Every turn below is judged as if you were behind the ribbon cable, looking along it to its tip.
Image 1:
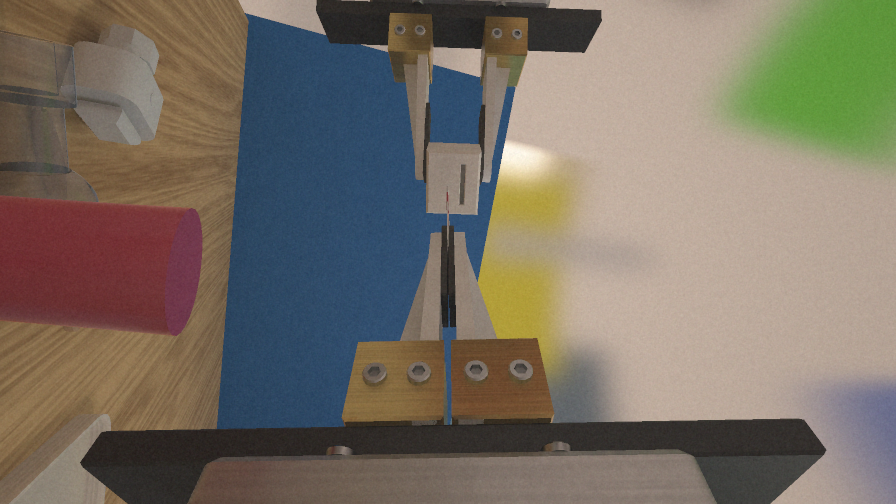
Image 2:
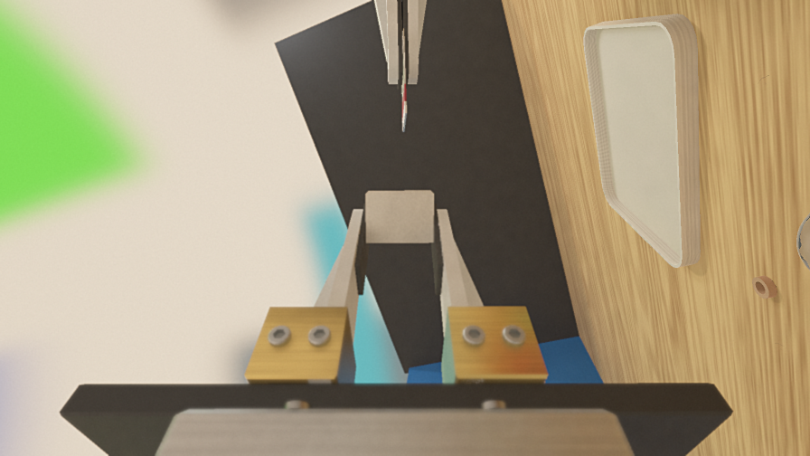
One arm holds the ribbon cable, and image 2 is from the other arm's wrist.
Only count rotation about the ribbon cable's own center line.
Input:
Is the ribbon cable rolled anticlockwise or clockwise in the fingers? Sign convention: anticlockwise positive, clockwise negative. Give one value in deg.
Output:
0
